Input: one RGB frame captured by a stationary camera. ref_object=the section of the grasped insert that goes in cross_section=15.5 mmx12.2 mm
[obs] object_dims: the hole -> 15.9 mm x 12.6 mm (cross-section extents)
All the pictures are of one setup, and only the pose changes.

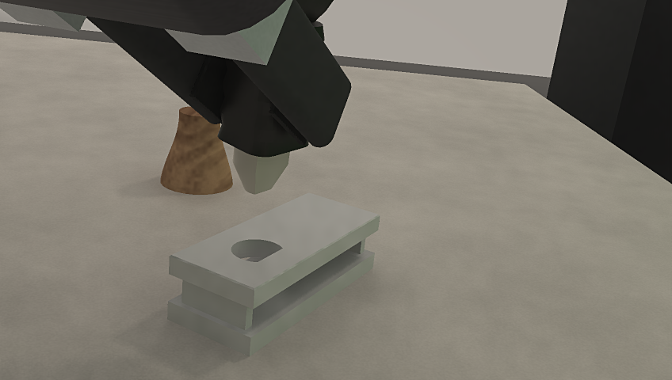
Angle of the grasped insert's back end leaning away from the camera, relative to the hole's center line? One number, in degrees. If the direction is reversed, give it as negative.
-5
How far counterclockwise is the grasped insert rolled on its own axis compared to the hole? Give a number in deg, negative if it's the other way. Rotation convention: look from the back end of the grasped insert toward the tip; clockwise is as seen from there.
-9
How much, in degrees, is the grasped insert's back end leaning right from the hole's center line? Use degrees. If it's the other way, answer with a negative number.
2
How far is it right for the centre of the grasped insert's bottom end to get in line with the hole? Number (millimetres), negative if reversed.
1.4
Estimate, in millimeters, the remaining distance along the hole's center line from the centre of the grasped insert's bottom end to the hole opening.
21.7 mm

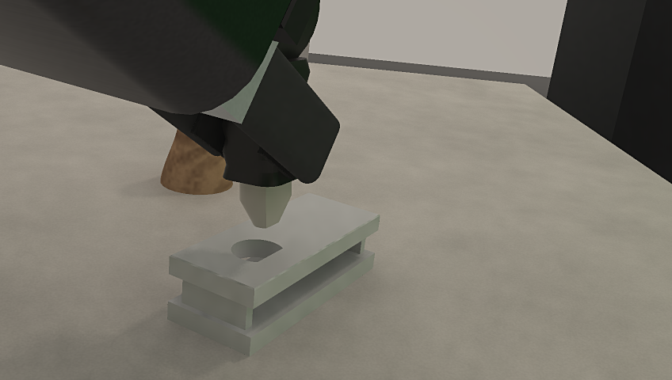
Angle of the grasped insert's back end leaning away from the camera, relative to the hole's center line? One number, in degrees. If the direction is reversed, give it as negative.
3
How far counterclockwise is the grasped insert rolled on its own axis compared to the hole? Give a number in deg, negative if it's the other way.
0
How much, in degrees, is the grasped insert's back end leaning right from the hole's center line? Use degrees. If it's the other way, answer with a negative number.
-4
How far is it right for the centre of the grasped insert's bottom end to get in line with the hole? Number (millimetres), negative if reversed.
-1.9
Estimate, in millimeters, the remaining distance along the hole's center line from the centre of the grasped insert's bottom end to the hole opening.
9.6 mm

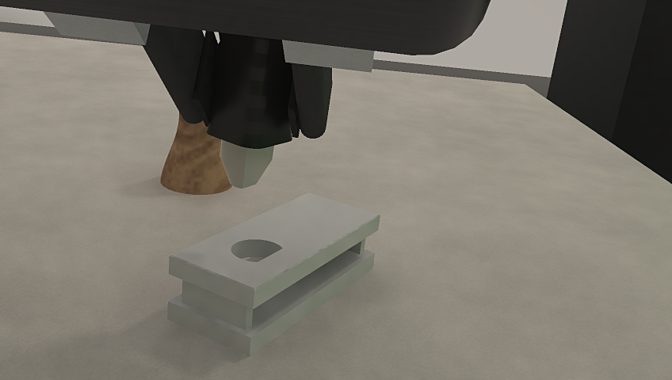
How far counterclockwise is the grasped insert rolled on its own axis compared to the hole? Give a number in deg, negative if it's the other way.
-1
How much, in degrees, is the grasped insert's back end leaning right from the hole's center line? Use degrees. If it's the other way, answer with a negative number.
3
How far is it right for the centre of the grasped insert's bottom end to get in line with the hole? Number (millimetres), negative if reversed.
5.6
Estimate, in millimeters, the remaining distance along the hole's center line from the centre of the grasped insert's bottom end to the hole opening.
19.7 mm

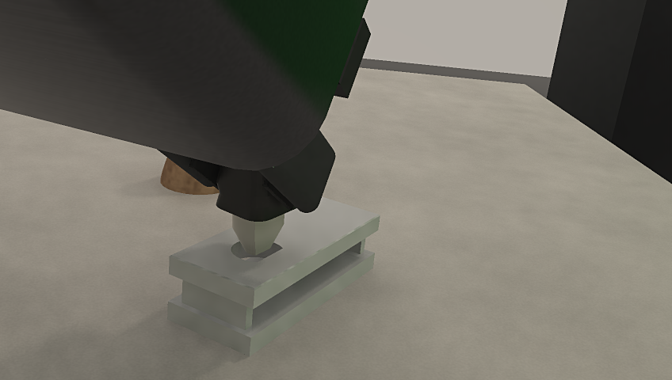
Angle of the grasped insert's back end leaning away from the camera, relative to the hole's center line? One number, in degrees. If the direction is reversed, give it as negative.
-2
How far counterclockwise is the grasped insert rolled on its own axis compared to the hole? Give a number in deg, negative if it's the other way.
-6
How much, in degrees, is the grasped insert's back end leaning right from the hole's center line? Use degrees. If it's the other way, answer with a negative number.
-2
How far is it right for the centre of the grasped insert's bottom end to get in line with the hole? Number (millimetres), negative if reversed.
0.1
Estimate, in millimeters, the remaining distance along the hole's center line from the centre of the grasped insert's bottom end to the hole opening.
0.4 mm

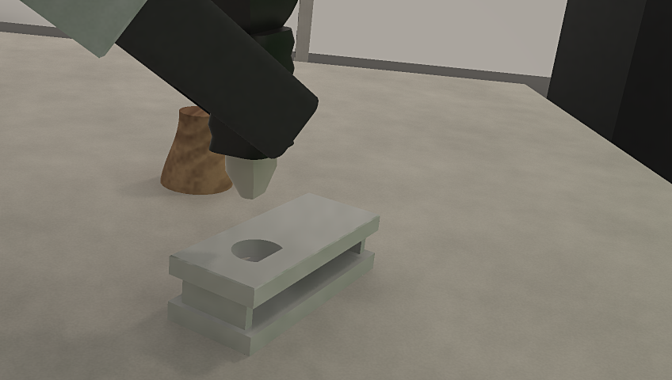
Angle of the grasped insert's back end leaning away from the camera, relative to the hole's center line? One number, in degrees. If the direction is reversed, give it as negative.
-1
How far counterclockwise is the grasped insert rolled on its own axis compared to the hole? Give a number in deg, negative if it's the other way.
4
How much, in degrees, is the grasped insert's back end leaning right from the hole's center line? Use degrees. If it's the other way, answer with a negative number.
-5
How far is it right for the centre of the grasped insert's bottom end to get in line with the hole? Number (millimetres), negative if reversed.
2.7
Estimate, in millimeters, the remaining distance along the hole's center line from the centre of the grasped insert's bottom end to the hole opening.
17.0 mm

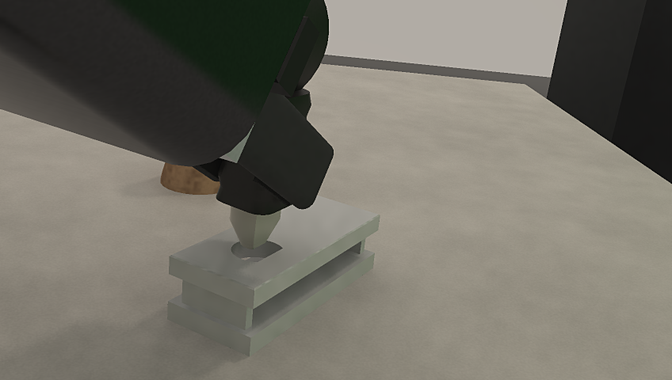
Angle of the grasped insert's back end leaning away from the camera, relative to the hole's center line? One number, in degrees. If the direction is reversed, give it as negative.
-1
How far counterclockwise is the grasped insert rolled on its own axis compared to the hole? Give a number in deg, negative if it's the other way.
0
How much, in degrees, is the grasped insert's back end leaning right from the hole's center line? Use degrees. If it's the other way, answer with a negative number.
2
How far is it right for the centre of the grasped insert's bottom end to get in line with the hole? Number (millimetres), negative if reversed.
1.5
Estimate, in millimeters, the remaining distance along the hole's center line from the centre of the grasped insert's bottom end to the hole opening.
1.0 mm

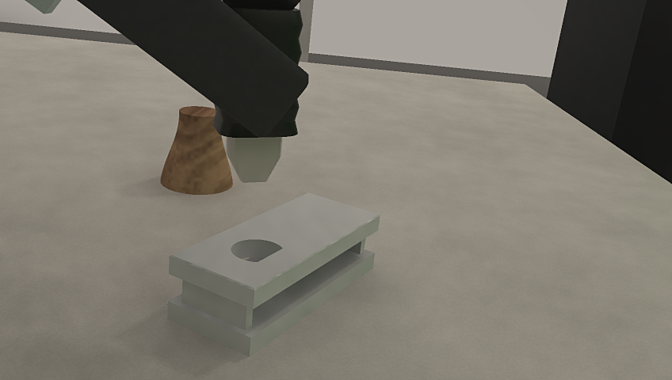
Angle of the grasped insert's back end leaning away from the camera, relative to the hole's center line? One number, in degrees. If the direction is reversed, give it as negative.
1
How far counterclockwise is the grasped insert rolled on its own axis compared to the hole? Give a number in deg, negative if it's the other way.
-40
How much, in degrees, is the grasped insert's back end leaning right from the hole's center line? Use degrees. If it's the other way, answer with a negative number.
-2
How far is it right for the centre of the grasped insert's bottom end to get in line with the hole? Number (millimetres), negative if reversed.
2.8
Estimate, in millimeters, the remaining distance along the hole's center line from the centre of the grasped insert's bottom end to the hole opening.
23.2 mm

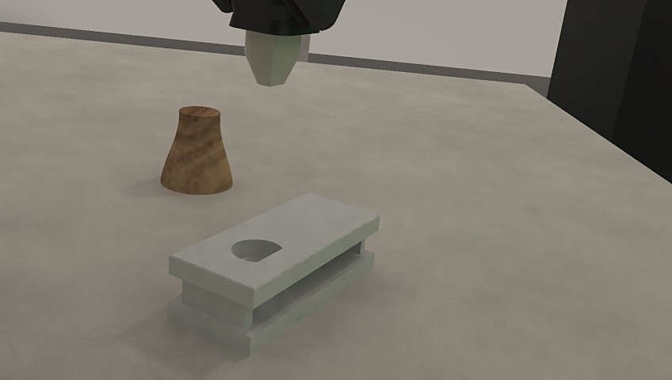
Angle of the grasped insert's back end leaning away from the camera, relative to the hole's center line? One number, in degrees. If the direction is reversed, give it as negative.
0
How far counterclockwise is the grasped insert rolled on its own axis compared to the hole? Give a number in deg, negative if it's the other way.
0
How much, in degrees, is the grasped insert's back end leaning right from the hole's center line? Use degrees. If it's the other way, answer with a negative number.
0
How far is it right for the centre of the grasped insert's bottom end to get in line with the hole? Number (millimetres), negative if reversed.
0.0
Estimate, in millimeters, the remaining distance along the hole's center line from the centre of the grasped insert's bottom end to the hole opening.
50.5 mm
